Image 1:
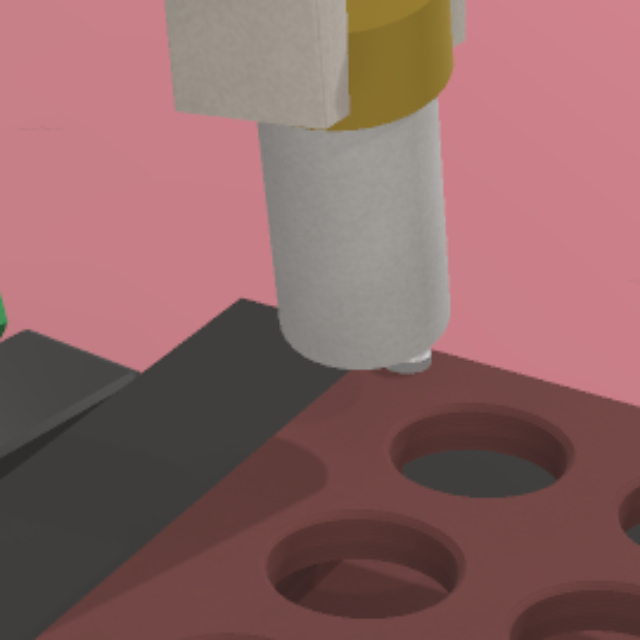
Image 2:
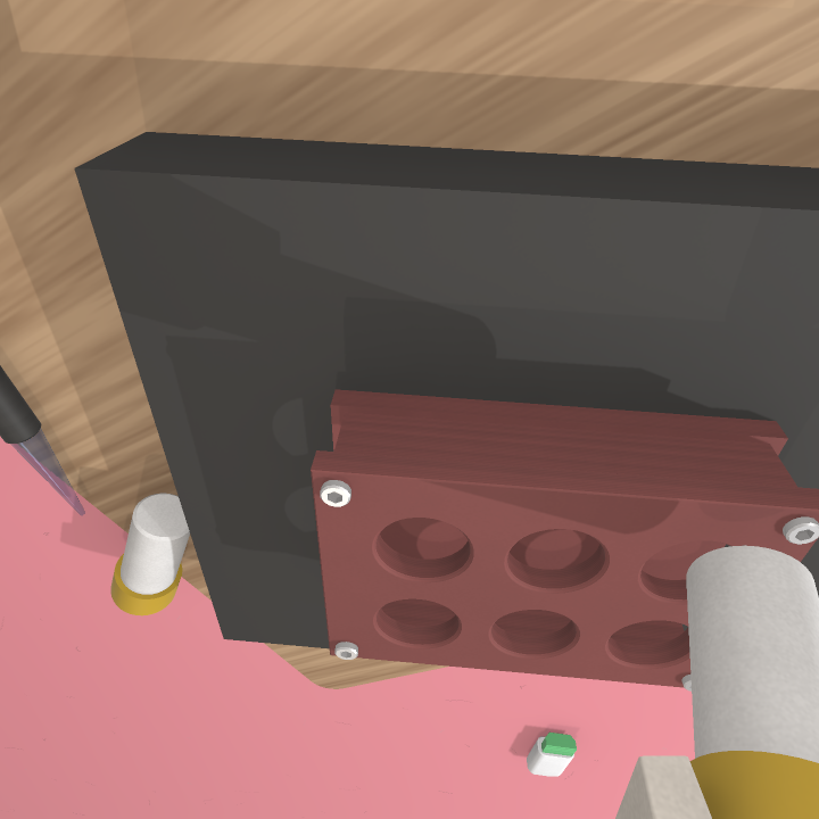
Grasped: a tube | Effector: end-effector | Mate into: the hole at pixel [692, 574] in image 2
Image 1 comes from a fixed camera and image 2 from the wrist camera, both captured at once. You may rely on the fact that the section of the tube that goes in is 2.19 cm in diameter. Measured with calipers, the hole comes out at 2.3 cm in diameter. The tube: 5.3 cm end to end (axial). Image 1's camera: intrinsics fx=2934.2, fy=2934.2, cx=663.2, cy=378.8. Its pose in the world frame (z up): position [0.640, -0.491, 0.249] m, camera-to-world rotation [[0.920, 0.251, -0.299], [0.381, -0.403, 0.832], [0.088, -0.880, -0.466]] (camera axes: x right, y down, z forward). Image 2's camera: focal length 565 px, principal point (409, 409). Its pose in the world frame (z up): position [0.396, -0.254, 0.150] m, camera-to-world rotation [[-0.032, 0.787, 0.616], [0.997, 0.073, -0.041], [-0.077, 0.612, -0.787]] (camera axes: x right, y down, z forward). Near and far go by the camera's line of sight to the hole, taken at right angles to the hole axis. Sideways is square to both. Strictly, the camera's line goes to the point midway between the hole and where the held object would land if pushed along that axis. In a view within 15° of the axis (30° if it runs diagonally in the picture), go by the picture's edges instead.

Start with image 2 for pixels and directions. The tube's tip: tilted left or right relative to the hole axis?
Right

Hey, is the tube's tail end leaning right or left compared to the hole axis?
Left

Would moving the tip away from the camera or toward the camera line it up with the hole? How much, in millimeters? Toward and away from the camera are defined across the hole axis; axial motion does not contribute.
14 mm away

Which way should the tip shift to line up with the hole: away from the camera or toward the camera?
Away
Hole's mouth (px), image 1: (479, 449)
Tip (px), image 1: (365, 319)
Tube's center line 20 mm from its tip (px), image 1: (355, 196)
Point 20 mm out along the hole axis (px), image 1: (488, 310)
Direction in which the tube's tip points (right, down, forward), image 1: [0.00, 0.75, 0.66]
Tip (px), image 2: (747, 579)
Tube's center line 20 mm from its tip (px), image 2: (761, 673)
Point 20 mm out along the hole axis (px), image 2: (722, 655)
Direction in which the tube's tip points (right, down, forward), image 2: [0.33, -0.58, 0.74]
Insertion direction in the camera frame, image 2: [0.08, -0.61, 0.79]
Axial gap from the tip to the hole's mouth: 14 mm
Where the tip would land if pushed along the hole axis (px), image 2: (722, 526)
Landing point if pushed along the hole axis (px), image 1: (361, 412)

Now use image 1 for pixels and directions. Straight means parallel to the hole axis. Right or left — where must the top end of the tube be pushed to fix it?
It must be pushed to the right.

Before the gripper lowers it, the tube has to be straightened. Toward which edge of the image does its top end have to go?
Right

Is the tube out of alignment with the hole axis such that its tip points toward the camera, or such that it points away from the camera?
Away
